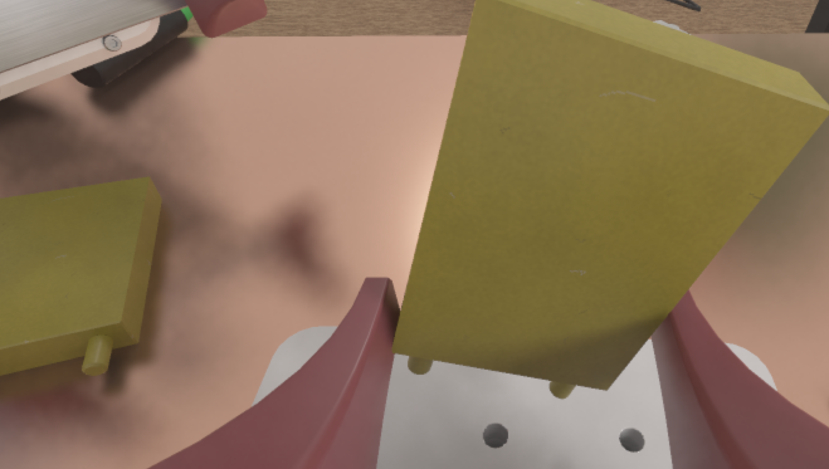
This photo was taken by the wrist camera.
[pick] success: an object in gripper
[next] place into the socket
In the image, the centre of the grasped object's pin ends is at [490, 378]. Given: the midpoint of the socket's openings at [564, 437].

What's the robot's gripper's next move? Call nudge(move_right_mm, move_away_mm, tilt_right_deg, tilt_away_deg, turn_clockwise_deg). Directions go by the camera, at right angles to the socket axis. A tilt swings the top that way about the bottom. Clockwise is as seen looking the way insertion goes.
nudge(17.4, -3.3, -14, -2, 0)
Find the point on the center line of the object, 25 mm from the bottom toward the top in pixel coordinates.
[527, 304]
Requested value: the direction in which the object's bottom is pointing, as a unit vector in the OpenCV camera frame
[-0.30, 0.70, 0.64]
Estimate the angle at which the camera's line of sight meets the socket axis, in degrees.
27
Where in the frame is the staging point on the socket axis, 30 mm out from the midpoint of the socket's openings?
[584, 360]
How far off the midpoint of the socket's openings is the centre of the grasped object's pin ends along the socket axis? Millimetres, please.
14 mm
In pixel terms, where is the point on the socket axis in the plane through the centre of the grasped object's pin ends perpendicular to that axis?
[572, 406]
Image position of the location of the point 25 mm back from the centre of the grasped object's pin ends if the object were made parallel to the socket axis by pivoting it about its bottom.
[494, 300]
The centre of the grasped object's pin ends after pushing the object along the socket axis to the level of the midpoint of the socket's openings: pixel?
[489, 410]
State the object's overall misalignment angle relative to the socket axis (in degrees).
14
